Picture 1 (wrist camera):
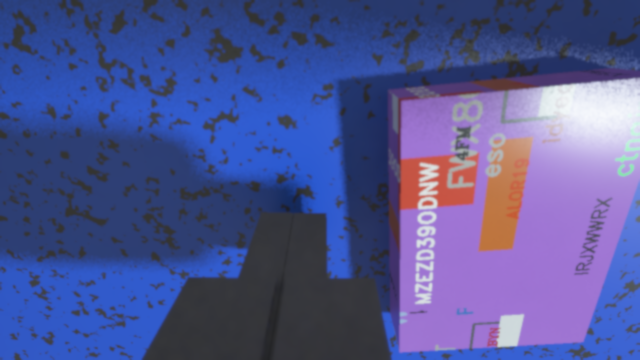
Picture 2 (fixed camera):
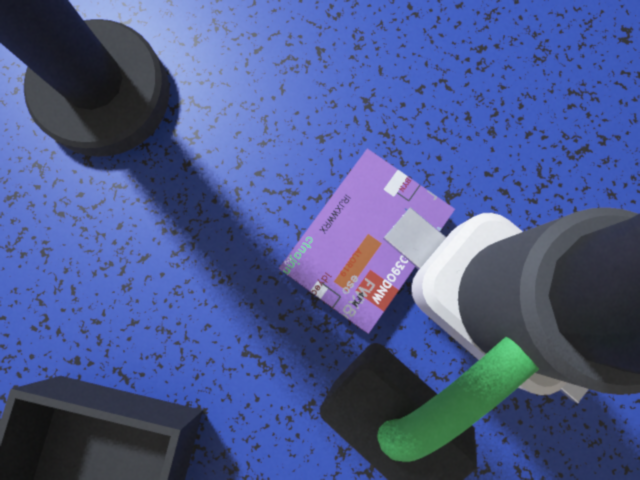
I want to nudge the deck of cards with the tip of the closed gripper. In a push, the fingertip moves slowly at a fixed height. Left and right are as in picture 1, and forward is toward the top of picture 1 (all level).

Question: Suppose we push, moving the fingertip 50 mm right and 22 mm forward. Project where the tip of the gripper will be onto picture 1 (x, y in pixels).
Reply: (447, 182)

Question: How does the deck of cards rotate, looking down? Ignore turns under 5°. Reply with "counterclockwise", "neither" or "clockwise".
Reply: clockwise

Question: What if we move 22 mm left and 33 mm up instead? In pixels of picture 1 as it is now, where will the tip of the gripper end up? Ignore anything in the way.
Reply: (199, 313)

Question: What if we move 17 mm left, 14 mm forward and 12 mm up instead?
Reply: (235, 222)
